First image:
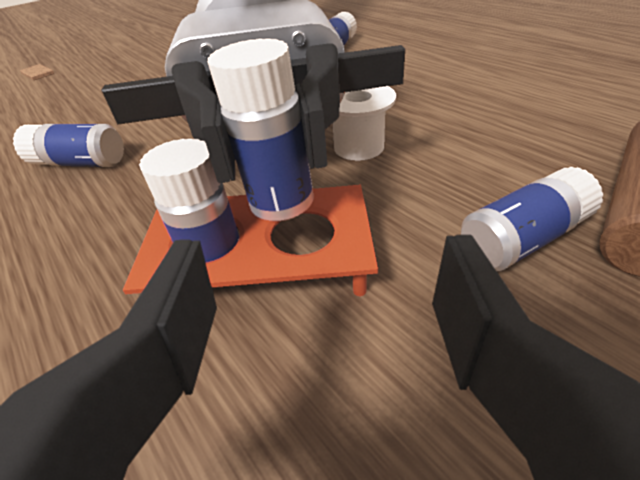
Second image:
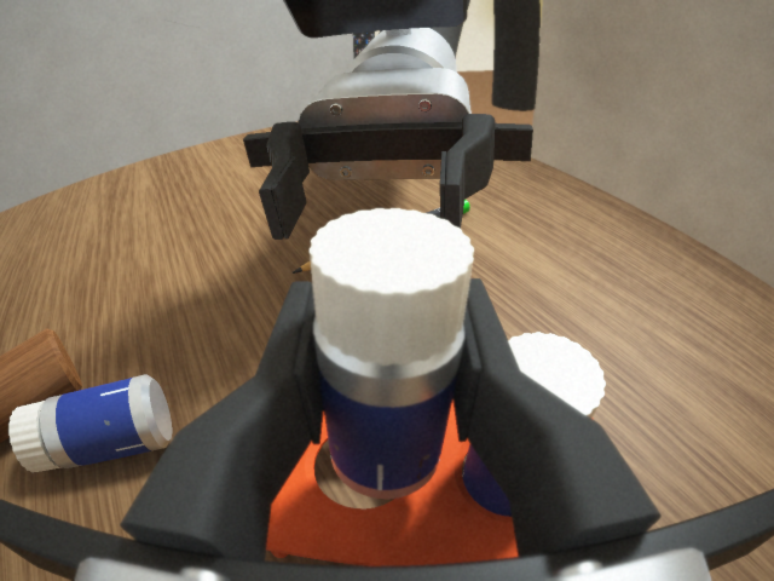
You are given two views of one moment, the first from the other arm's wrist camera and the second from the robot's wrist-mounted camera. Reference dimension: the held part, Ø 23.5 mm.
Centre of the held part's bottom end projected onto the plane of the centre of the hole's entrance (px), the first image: x=286, y=224
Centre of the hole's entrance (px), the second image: x=363, y=461
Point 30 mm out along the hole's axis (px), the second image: x=354, y=382
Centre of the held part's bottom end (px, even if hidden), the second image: x=385, y=455
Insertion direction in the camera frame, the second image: [0.02, 0.80, 0.60]
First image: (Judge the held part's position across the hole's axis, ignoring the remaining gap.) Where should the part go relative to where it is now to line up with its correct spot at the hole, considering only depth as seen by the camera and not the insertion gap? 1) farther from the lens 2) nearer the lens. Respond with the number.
2
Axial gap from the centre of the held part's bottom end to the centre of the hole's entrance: 10.1 mm
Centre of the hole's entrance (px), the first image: x=302, y=229
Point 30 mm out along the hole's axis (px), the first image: x=291, y=160
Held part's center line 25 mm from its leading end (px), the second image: x=387, y=381
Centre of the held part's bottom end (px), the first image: x=282, y=203
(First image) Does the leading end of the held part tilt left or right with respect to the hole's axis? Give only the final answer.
Right
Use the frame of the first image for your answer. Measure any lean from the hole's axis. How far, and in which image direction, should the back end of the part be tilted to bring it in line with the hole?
2° to the right
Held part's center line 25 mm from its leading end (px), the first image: x=268, y=143
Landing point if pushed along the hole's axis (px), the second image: x=386, y=477
